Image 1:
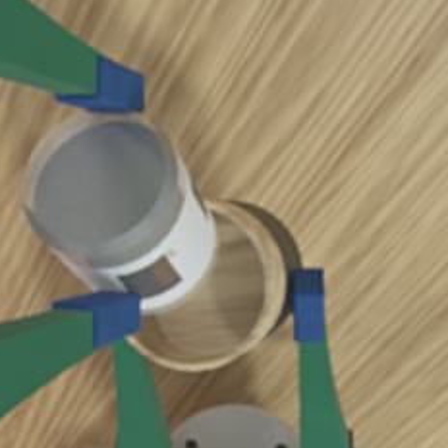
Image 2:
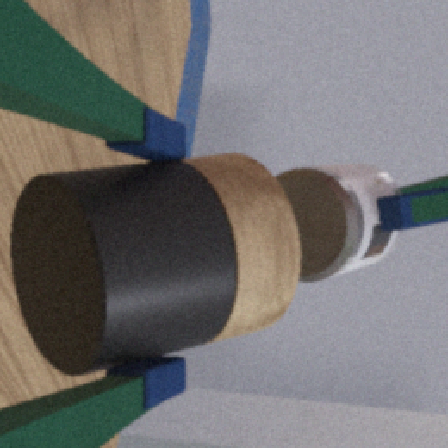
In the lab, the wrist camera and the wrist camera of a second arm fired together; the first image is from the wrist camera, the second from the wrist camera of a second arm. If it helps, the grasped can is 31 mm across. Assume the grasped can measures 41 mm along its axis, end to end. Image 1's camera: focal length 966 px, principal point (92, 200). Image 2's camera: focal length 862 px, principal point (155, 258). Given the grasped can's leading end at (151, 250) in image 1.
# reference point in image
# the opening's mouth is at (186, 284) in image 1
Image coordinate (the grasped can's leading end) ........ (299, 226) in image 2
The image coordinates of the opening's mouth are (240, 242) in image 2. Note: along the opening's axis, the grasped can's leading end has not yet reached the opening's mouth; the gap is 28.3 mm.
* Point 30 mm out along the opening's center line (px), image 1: (151, 294)
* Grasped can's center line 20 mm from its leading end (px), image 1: (126, 217)
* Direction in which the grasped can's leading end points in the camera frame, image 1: [0.31, 0.38, 0.87]
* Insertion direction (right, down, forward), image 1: [0.35, 0.01, 0.94]
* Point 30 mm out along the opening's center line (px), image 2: (330, 226)
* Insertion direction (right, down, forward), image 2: [-0.83, 0.15, -0.53]
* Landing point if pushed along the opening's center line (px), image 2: (215, 241)
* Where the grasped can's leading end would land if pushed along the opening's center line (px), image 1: (184, 245)
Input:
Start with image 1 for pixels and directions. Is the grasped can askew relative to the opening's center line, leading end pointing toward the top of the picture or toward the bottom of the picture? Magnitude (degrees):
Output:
21.1° down
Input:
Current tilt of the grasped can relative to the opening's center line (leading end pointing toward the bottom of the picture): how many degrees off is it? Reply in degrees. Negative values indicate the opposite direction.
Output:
21.1
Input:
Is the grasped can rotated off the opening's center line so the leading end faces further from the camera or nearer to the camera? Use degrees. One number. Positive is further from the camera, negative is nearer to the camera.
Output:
6.3
